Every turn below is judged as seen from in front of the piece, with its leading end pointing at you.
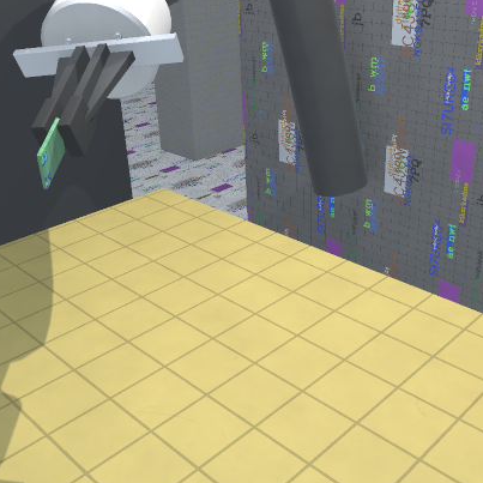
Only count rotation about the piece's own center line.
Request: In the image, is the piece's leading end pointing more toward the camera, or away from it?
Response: Toward
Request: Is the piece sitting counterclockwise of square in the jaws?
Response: No
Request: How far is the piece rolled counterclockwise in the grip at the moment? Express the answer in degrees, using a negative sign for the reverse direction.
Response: -16
